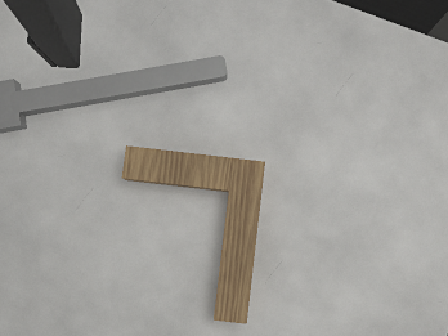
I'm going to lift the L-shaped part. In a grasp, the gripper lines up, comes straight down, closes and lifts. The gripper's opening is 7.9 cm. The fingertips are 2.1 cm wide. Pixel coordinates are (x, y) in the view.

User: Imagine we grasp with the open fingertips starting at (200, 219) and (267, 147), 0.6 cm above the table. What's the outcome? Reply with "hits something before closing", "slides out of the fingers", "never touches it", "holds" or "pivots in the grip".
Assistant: holds
